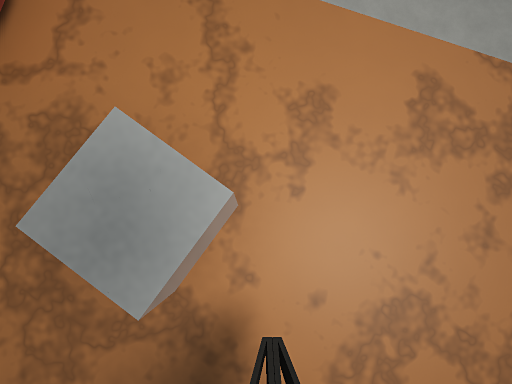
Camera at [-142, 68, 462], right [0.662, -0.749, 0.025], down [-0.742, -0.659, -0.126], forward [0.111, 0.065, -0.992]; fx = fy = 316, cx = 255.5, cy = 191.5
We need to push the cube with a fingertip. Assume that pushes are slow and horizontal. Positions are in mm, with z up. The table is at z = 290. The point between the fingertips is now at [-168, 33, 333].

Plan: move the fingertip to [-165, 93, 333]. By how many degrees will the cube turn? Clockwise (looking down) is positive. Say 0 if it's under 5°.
0
